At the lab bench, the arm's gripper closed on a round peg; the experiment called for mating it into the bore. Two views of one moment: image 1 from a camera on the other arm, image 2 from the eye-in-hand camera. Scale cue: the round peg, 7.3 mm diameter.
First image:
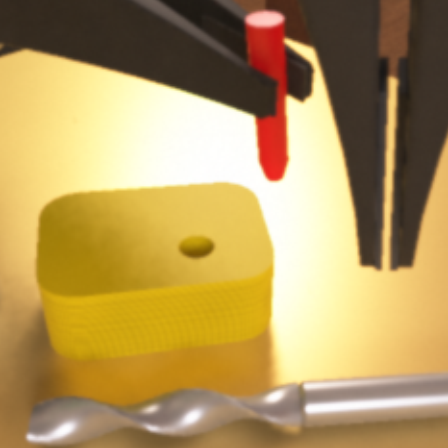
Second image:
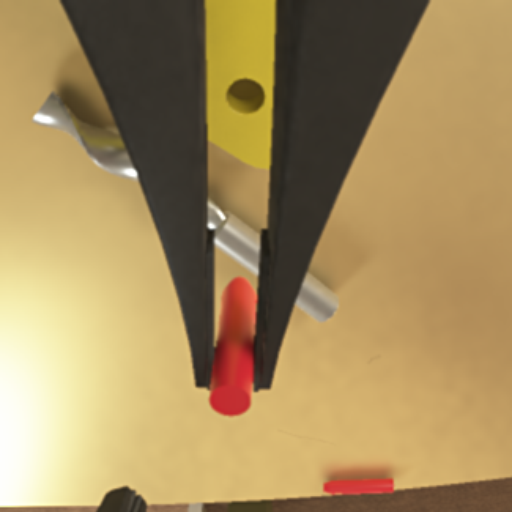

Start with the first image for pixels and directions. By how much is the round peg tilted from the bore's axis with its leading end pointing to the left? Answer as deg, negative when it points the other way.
-5

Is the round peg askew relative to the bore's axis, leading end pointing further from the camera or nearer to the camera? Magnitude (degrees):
nearer, 1°

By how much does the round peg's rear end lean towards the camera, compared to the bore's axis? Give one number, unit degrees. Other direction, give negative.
-1

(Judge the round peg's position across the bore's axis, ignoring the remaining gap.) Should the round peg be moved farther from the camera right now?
Yes

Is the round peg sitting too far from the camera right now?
No

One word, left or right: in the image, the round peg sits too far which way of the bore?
right

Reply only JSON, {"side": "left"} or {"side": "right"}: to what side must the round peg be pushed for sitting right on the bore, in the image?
{"side": "left"}
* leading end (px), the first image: (274, 177)
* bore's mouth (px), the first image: (196, 246)
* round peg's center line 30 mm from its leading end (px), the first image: (266, 51)
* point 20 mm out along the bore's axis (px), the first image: (194, 188)
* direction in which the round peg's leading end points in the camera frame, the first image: [0.01, 0.78, 0.62]
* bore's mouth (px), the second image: (245, 96)
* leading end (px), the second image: (239, 285)
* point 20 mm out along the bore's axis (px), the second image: (247, 124)
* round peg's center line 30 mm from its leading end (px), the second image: (232, 375)
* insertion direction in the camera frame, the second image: [0.07, -0.71, 0.70]
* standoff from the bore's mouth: 40 mm
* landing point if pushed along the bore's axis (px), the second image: (238, 200)
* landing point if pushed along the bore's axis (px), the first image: (269, 303)
